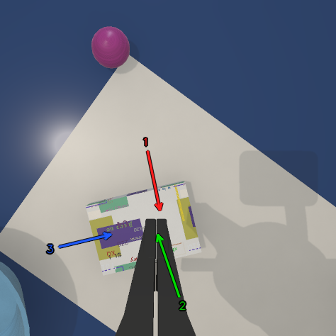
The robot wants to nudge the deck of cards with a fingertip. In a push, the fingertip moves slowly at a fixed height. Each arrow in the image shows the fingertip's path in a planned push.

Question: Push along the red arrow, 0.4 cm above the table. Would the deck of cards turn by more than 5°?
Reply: Yes.
